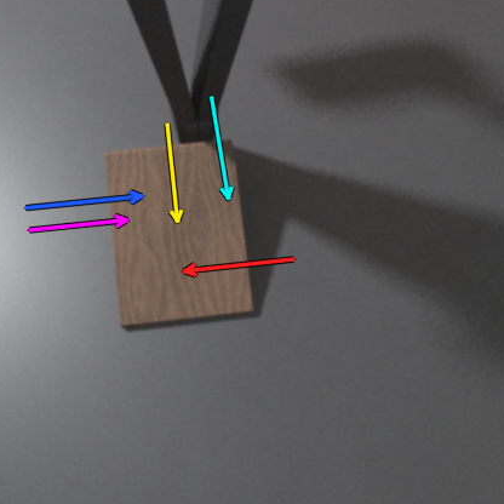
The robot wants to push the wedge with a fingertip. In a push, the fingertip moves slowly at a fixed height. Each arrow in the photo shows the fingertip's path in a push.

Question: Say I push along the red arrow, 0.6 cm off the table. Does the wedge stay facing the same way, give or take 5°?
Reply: No.

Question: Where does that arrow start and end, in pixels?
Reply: From (292, 259) to (184, 271)
